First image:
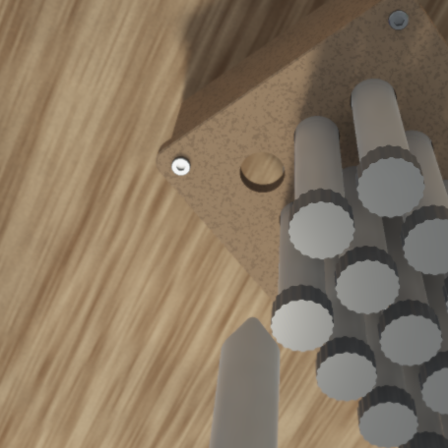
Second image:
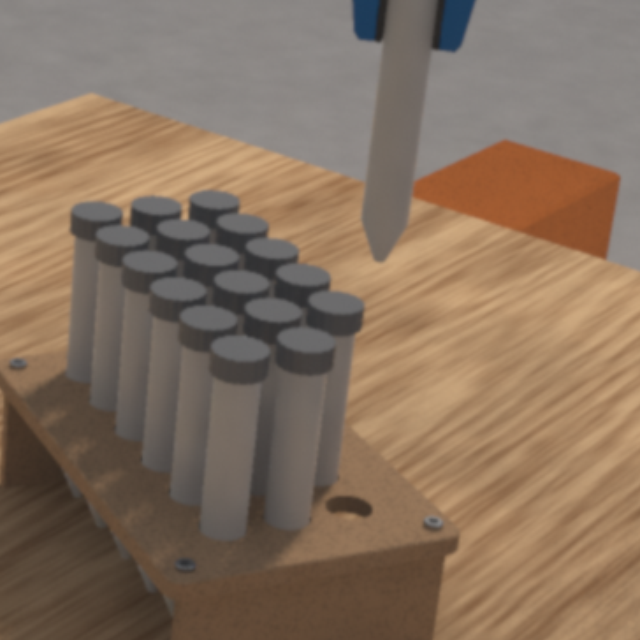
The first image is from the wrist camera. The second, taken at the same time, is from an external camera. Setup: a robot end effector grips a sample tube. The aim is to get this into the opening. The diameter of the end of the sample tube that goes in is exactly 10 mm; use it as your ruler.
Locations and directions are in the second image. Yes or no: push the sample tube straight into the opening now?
Yes. It's lined up and straight, so slide it straight in.
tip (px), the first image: (252, 322)
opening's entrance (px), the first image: (262, 172)
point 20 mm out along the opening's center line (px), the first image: (259, 213)
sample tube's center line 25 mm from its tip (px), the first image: (245, 418)
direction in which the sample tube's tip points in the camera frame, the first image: [0.00, -0.43, 0.90]
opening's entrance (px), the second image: (348, 507)
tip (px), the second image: (379, 260)
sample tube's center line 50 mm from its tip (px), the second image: (409, 32)
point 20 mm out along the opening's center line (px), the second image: (359, 427)
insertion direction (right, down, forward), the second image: [-0.06, 0.91, 0.42]
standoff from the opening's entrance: 59.9 mm
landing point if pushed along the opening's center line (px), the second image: (348, 506)
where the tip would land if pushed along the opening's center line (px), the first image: (263, 173)
